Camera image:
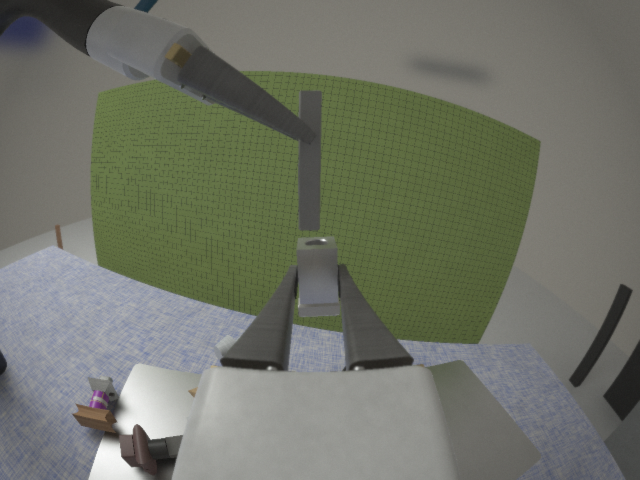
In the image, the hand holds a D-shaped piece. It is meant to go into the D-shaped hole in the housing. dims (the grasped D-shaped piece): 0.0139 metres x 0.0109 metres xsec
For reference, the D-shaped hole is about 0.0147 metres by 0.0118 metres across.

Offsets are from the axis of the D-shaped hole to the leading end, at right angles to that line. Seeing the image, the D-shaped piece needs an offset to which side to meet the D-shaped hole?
The right
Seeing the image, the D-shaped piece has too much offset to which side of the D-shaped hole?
The left
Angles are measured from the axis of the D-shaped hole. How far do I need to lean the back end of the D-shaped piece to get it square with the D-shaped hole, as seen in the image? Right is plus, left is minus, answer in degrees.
-2°
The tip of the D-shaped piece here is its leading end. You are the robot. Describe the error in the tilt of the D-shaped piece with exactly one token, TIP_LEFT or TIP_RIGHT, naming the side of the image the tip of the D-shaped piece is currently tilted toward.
TIP_LEFT
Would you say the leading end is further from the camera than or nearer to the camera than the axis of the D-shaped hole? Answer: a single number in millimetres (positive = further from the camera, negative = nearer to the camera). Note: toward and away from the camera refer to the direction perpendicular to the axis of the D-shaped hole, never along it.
0.3
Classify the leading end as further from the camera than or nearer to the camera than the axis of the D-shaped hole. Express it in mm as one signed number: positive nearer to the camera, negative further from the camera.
-0.3
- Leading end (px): (309, 228)
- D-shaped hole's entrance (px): (316, 242)
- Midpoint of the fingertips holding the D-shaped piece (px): (313, 140)
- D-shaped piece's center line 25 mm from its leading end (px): (309, 190)
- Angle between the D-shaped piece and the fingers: 56 deg
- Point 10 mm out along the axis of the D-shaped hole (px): (315, 227)
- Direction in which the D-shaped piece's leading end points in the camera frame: [-0.01, 0.95, 0.31]
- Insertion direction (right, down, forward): [0.03, 0.95, 0.30]
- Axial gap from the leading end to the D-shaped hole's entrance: 9.5 mm
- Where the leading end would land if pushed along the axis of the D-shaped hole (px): (309, 242)
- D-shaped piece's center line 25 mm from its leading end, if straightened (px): (307, 190)
